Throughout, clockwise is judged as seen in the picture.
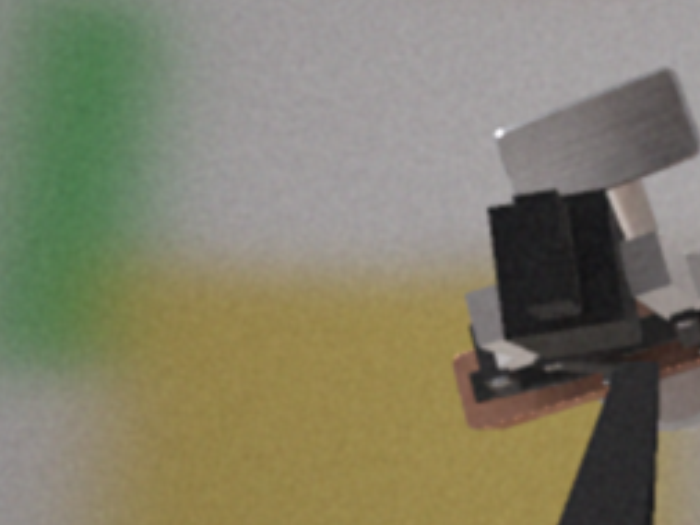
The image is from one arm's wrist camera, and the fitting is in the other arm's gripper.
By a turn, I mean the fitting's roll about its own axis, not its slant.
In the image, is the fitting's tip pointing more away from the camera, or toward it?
toward
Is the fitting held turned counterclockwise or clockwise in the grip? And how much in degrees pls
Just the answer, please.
8 degrees clockwise
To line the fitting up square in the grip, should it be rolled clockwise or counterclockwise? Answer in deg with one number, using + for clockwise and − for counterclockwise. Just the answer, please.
-8
